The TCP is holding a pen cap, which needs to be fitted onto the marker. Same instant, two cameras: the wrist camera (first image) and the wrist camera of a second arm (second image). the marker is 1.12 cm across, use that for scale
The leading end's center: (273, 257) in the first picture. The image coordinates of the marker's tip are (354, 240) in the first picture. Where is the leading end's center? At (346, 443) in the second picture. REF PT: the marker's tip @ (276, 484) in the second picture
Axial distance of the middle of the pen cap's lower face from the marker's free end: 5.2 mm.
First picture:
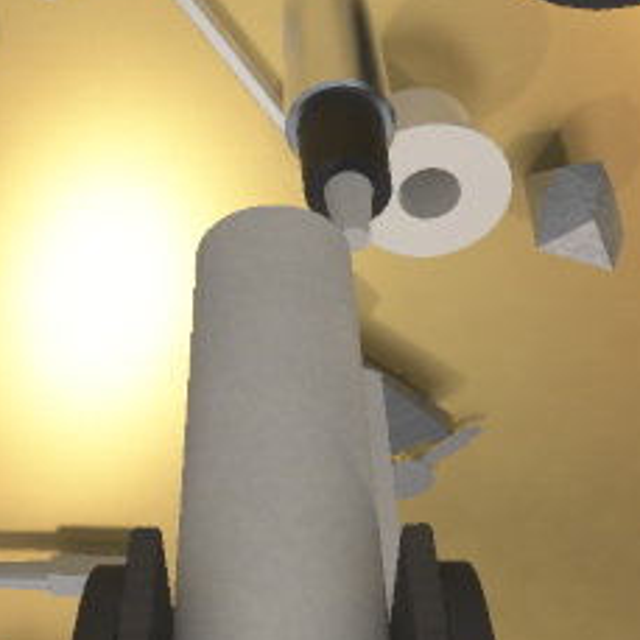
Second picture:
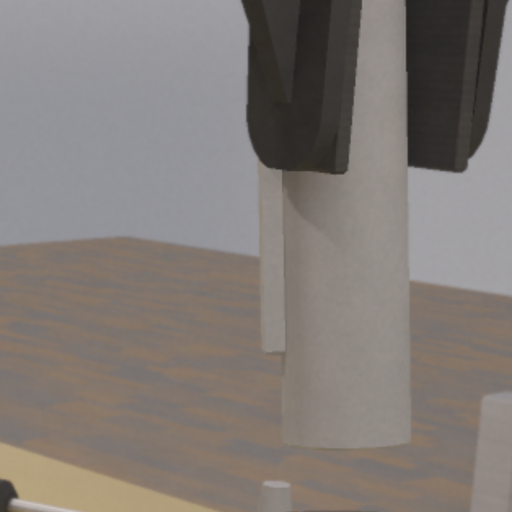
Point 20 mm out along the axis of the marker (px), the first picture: (371, 381)
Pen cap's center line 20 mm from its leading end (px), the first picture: (276, 433)
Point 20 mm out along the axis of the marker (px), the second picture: (288, 328)
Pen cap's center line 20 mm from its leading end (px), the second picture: (343, 285)
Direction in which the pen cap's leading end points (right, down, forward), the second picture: [0.04, 1.00, 0.09]
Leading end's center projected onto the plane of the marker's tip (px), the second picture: (342, 482)
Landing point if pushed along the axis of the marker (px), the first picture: (273, 225)
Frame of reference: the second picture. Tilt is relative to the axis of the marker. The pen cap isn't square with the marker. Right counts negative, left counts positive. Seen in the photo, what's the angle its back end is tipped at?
6°
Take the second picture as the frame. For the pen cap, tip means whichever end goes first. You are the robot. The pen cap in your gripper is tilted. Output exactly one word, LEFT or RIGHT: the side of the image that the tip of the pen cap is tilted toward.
RIGHT
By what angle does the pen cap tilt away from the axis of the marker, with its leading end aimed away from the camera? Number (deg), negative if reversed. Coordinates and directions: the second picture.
-6
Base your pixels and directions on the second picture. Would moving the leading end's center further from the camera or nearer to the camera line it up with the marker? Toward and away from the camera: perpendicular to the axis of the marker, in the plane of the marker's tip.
Nearer
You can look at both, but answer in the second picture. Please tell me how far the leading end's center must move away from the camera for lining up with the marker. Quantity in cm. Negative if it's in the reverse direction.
-0.36
